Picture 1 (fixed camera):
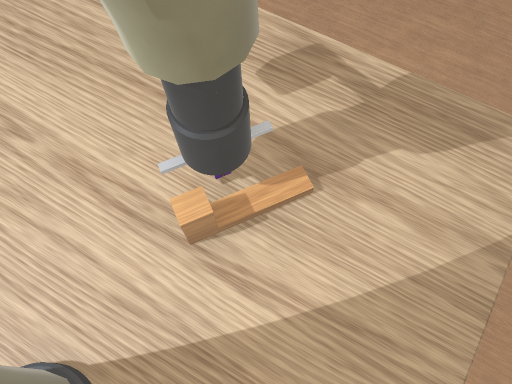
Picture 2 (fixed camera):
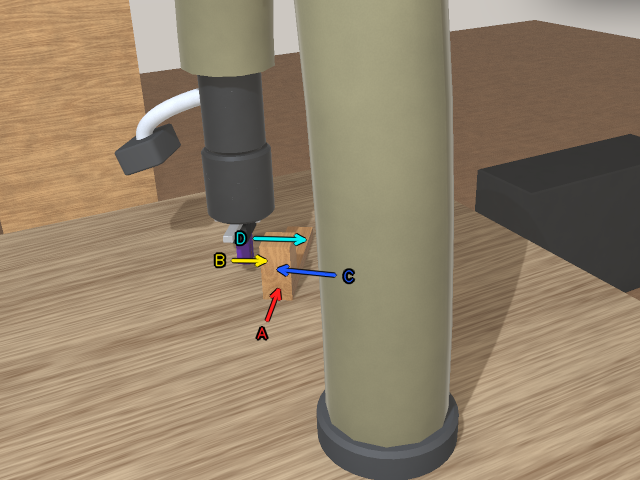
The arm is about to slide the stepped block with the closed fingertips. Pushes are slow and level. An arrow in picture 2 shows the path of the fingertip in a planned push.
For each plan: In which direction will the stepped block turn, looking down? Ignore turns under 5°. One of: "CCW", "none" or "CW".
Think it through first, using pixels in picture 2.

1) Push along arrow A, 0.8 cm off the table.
Center of mass: [285, 260]
Path: [267, 320] to [278, 290]
The line of the push goes through the center of mass.
That leaves almost no lever to turn it.
Answer: none
